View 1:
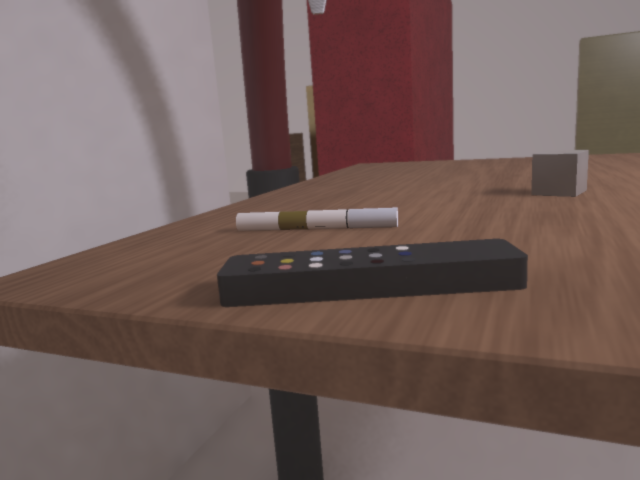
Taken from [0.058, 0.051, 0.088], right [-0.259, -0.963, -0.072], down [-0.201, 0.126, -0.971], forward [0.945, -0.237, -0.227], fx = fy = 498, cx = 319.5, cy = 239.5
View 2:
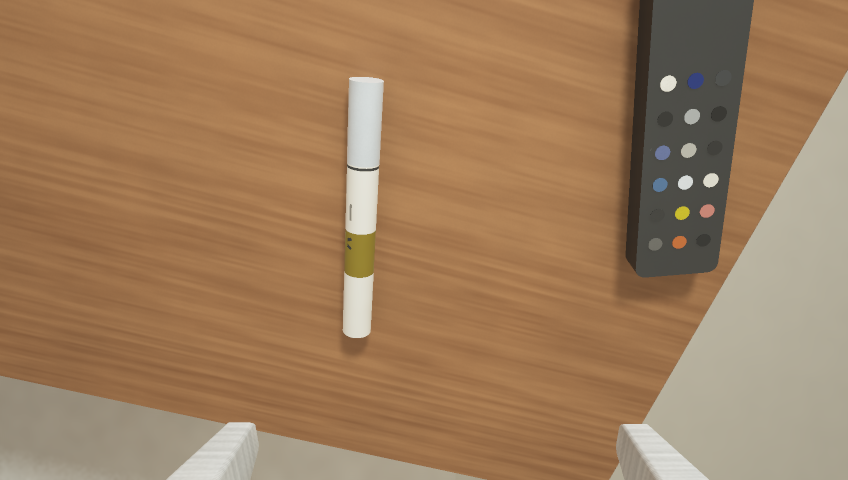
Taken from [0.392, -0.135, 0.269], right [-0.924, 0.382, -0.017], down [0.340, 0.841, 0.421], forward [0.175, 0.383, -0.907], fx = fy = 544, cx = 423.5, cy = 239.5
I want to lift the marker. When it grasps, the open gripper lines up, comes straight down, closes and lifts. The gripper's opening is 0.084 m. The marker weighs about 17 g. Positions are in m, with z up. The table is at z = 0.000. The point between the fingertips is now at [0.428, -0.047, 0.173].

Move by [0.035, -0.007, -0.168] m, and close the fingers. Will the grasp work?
Yes

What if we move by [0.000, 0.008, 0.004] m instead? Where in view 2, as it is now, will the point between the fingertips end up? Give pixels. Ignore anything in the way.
[448, 472]

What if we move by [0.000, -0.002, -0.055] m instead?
[433, 304]
